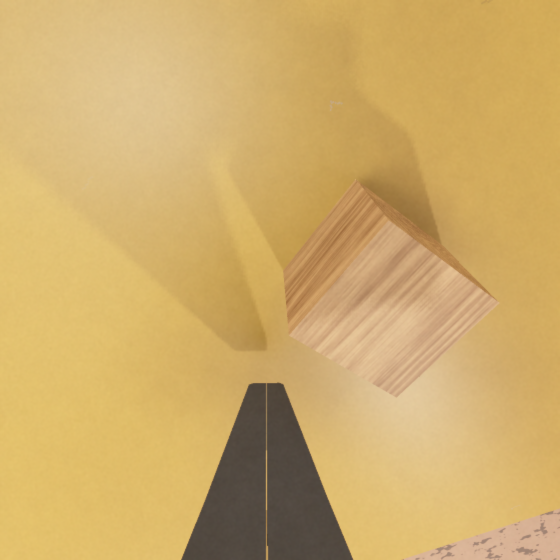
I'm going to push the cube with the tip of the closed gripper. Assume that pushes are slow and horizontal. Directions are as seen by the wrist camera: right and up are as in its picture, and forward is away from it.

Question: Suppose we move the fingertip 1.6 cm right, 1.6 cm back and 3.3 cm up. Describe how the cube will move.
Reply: It slides, and turns clockwise by about 10° (seen from above).
